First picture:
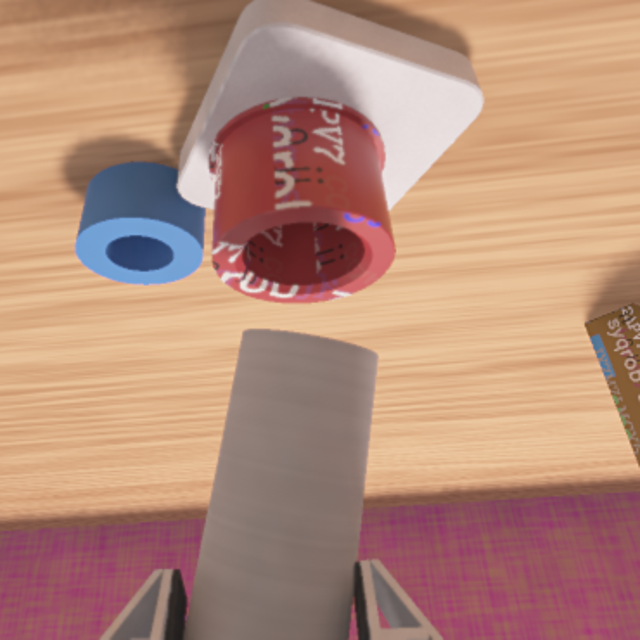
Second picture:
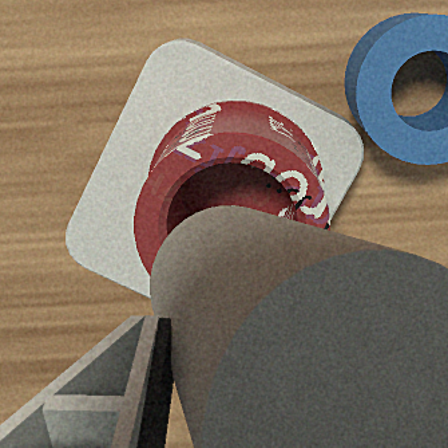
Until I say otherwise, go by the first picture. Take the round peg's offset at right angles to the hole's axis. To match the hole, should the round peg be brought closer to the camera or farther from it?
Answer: Farther
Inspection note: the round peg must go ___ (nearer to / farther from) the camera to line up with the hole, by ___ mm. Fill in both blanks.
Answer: Farther from, 2.5 mm
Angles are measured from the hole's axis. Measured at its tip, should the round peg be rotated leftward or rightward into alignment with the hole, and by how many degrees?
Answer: Leftward, 13°
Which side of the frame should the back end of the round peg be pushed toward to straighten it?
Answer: Right
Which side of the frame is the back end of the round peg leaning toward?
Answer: Left
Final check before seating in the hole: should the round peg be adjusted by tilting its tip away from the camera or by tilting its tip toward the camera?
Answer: It should be adjusted by tilting its tip 16° away from the camera.
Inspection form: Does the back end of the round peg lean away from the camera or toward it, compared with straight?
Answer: The back end leans 16° away from the camera.
